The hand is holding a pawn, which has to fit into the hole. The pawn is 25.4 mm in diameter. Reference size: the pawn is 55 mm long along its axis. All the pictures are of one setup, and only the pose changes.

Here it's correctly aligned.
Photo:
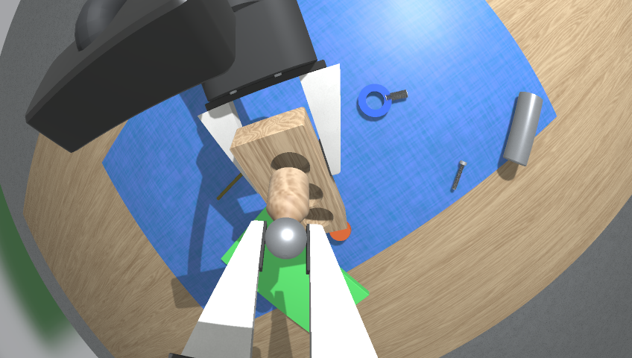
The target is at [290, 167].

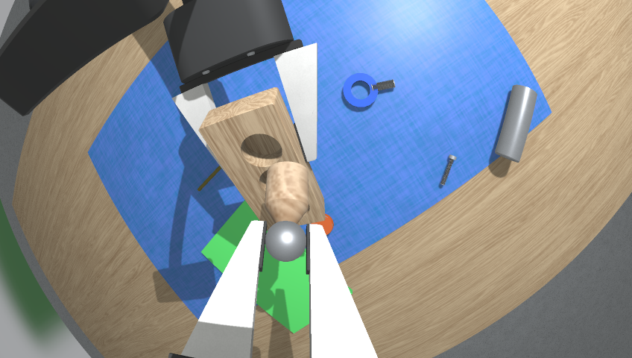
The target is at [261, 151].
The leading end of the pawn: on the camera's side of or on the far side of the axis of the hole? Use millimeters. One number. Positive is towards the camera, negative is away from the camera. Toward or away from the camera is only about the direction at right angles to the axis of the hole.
-2.7
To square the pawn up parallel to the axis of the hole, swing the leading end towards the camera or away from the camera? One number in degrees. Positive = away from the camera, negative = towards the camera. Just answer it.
17
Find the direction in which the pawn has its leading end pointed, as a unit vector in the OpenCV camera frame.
[-0.01, -0.87, 0.49]

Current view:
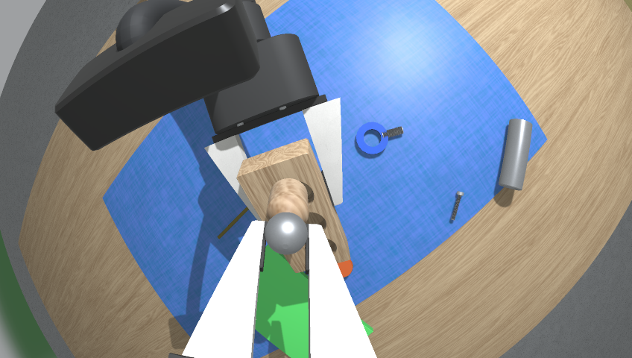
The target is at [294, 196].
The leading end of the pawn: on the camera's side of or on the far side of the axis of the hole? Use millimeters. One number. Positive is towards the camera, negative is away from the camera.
6.2
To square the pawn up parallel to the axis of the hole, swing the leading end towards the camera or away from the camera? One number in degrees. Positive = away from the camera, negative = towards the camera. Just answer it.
-9
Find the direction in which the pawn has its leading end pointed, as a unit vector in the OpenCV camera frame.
[-0.04, -0.41, 0.91]

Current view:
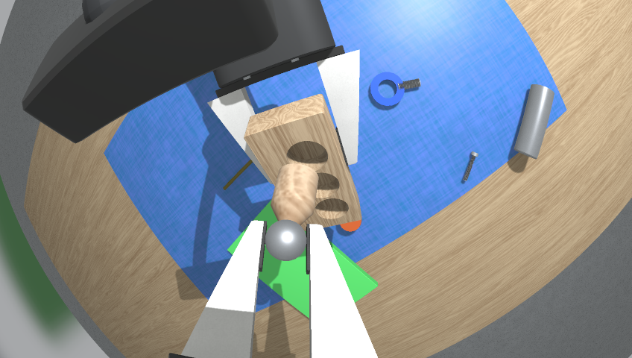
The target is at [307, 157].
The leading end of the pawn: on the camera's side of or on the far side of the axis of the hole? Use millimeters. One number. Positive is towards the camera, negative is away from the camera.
-3.5
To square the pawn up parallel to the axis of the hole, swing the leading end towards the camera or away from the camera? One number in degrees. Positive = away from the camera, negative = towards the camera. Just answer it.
9
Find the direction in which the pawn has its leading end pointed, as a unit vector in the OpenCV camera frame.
[0.14, -0.81, 0.57]

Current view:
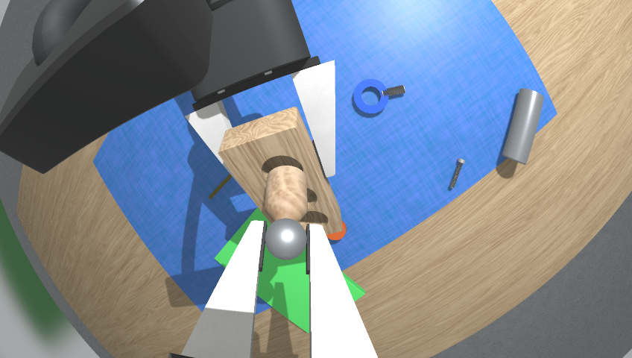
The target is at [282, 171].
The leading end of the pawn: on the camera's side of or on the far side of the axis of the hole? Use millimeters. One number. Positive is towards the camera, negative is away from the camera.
-2.0
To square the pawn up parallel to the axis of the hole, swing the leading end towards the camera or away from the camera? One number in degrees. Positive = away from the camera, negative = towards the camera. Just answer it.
2
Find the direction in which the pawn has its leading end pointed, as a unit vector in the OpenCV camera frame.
[-0.05, -0.74, 0.68]

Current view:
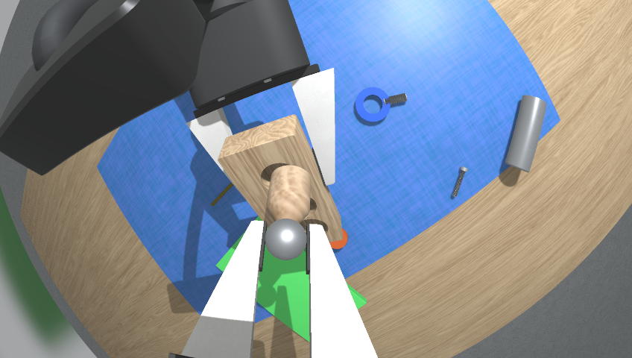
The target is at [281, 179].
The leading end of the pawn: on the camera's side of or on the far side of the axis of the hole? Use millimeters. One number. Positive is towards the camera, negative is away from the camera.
2.4
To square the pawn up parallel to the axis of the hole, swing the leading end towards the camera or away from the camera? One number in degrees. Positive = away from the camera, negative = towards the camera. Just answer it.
5
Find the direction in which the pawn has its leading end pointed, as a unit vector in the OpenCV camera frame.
[0.01, -0.75, 0.67]

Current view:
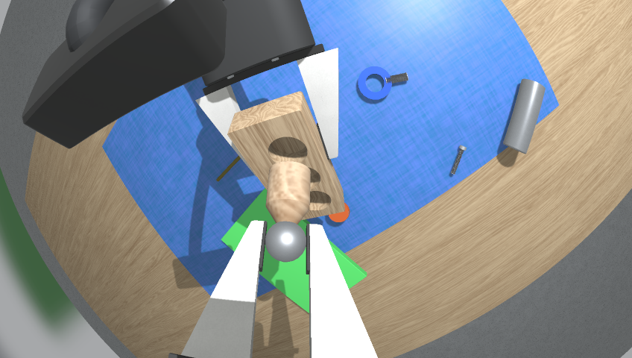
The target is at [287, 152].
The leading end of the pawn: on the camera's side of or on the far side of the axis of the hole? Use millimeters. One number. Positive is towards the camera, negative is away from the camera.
5.4
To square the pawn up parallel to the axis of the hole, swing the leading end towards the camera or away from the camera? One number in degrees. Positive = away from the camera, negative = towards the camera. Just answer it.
14
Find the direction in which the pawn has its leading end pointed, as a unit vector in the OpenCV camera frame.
[0.02, -0.89, 0.46]

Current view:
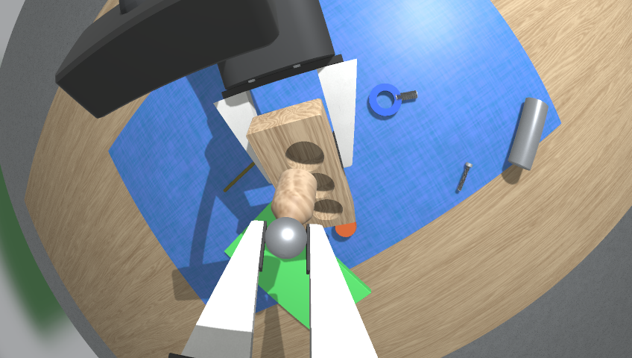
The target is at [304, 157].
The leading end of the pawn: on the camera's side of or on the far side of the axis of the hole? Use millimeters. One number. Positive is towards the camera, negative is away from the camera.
-4.7
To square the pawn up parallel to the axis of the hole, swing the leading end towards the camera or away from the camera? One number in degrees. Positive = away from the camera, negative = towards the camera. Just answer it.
-1
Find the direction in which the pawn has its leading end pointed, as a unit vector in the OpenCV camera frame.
[0.11, -0.66, 0.74]
